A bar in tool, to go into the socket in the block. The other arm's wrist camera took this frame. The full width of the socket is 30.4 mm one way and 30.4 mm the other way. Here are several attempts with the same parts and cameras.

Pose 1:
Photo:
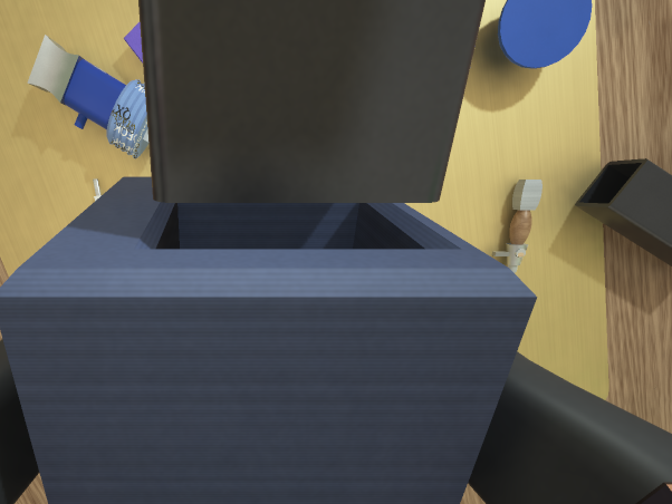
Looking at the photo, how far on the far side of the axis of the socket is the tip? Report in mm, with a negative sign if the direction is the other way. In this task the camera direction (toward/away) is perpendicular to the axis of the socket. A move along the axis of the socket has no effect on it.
0.0
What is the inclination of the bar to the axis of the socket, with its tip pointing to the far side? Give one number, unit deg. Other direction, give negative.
0

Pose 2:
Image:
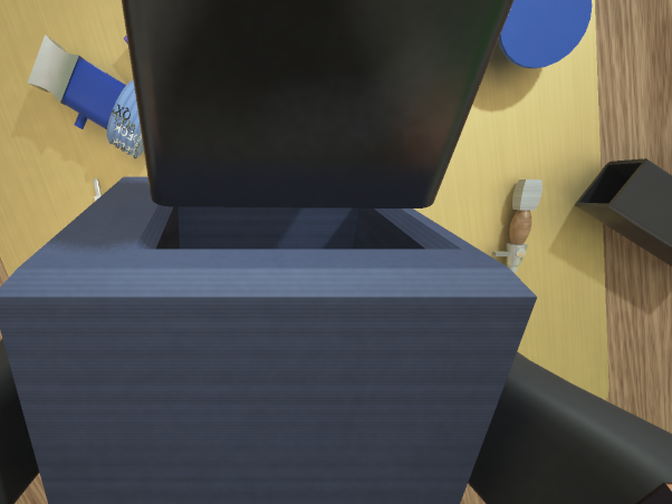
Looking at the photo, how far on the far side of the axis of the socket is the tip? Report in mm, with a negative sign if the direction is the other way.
-0.1
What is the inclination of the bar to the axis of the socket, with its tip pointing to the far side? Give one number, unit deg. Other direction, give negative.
20

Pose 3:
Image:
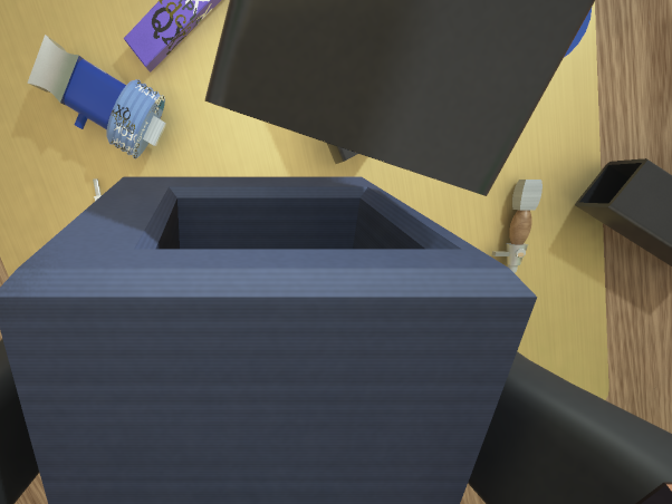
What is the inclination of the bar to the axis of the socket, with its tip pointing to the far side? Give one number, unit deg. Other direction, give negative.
-5

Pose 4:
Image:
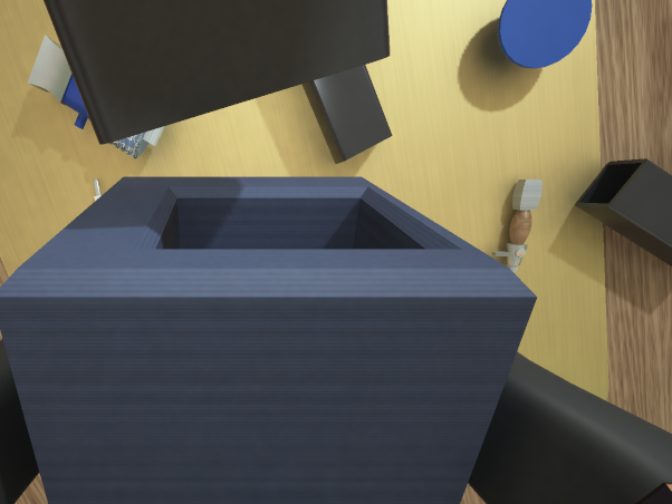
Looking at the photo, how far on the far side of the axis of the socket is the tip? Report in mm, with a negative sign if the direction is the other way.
2.1
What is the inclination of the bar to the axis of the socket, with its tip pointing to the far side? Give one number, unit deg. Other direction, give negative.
5

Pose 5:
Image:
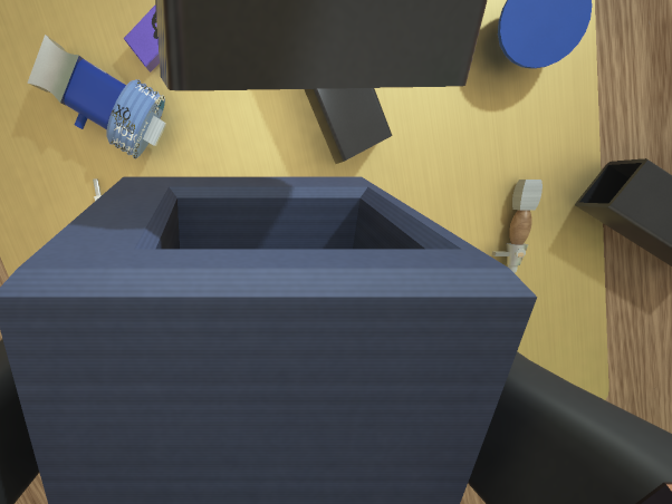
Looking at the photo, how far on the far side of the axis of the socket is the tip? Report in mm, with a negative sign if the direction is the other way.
2.1
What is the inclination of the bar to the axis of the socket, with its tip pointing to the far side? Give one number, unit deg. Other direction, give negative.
4

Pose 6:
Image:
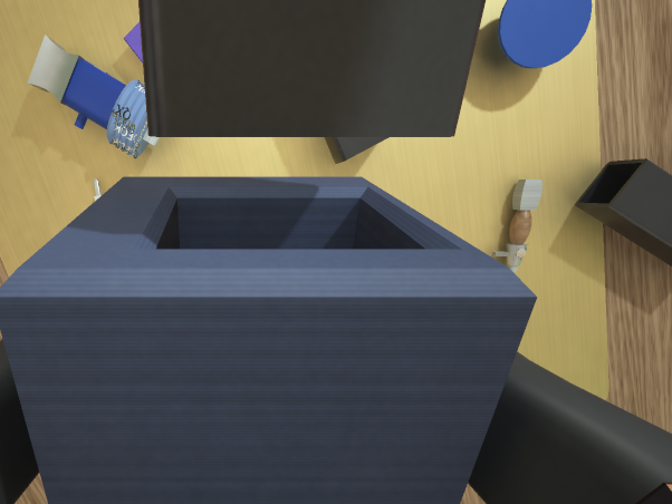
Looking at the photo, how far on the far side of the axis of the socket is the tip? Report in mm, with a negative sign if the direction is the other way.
0.0
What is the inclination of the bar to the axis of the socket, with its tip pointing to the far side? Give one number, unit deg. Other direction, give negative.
0
